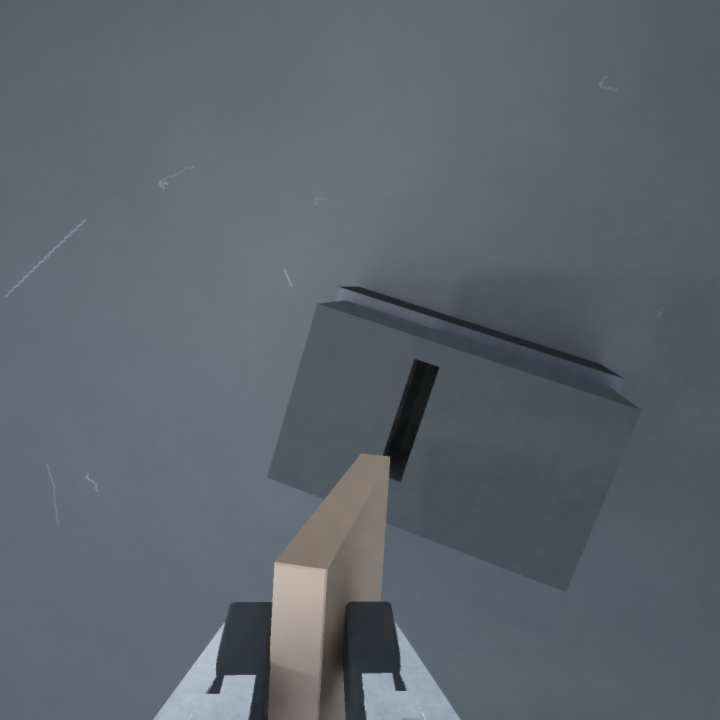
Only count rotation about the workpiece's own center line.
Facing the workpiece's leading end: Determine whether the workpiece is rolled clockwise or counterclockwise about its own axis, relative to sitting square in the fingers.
Counterclockwise

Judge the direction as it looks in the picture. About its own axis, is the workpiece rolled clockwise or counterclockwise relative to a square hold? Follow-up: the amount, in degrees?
Clockwise, 2°
